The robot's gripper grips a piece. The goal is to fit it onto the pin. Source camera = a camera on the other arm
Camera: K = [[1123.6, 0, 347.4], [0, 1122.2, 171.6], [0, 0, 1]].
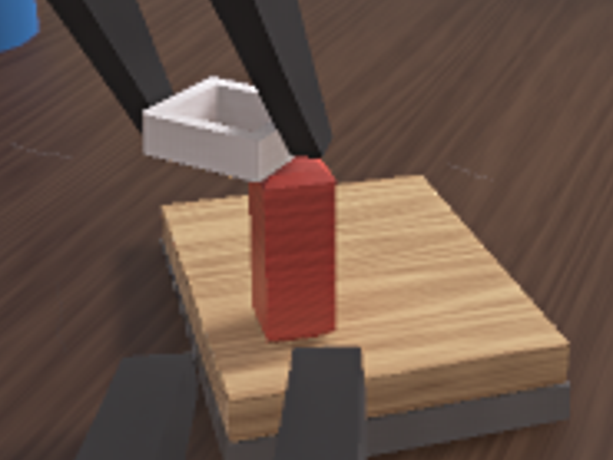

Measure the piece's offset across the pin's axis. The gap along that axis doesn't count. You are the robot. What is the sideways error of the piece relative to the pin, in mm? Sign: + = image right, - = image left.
-11.1 mm
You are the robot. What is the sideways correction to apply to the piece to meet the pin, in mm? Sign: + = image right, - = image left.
+11.1 mm
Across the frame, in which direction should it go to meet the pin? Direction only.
right
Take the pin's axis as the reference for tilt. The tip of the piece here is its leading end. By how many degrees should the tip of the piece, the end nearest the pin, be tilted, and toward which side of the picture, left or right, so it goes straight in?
3° to the right
